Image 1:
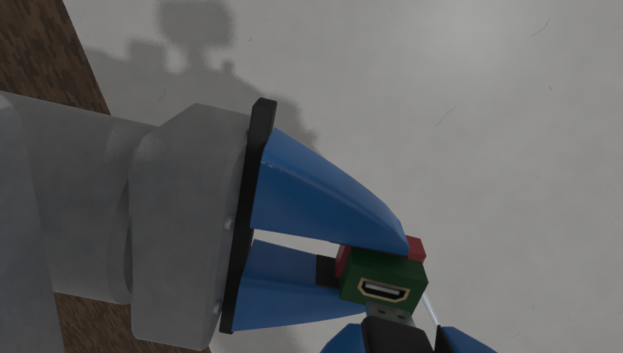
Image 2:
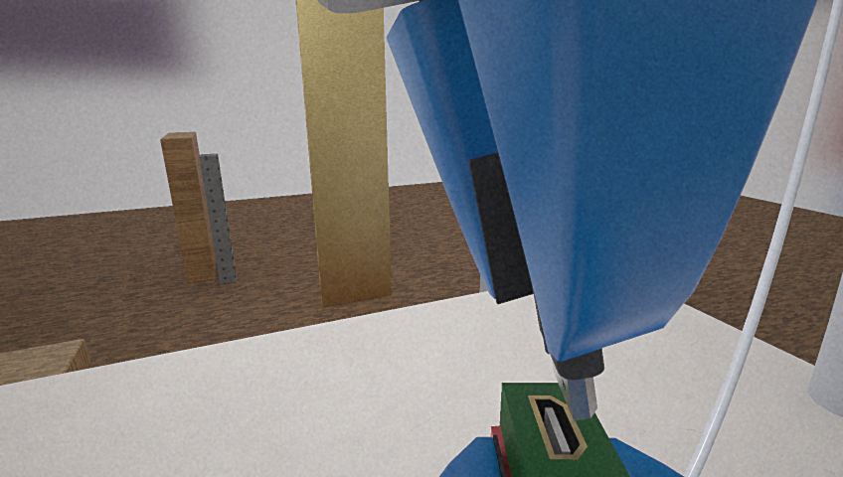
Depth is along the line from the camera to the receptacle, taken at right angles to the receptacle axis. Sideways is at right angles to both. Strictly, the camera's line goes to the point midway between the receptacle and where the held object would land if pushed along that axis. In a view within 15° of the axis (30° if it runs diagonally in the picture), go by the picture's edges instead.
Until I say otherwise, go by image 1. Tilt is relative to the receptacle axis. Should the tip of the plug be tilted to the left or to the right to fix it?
The tip should be tilted to the right.
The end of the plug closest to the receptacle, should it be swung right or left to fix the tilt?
It should be swung right.
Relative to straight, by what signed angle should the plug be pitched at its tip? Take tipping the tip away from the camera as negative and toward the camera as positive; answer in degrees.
+11.0°
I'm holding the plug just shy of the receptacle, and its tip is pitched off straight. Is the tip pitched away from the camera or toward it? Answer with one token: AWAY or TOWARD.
AWAY
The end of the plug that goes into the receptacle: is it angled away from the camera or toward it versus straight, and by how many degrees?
Away from the camera, 11.0°
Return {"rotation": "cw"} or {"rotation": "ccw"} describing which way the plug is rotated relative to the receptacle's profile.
{"rotation": "cw"}
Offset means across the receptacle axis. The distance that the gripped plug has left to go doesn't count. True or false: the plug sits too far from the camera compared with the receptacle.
True
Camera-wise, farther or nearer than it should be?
Farther
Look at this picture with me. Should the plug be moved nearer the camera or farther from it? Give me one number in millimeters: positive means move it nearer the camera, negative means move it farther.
+3.7 mm
